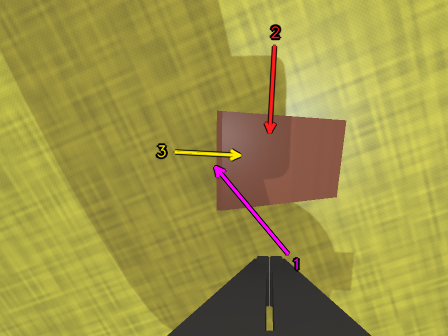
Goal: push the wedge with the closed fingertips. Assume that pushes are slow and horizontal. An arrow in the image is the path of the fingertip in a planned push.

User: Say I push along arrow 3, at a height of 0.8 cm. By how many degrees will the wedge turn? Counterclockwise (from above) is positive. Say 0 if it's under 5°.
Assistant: 0
